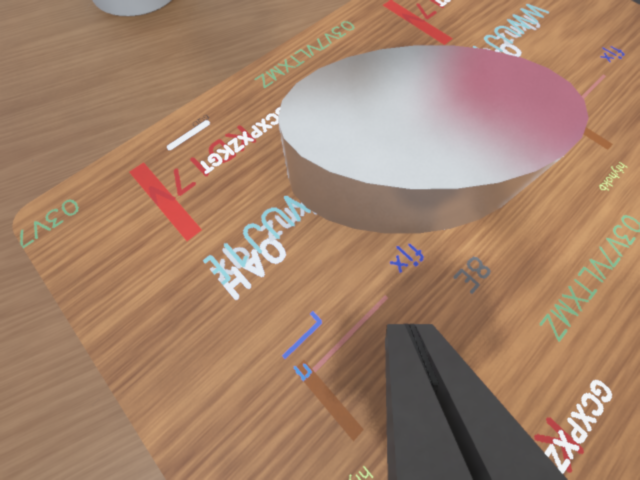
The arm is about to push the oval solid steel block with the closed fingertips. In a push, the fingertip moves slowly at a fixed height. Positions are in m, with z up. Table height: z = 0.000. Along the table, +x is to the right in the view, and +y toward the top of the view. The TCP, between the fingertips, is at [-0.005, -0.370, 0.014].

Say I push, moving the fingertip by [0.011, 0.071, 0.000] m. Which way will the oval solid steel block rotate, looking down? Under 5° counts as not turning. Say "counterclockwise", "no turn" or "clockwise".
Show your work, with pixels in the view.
The push goes from [407, 329] to [414, 176].
In the view, it goes mostly up.
The center of mass is at [417, 143]. Projected to the push's height, it's at [412, 153].
The push's line passes through the center of mass.
Pushing up, through the center of mass, slides it with almost no turn.
Answer: no turn

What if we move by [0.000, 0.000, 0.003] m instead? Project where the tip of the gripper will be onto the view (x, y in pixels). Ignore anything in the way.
[408, 328]

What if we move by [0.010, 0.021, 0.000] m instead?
[425, 278]

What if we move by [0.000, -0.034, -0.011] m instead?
[409, 421]

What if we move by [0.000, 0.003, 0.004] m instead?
[409, 319]
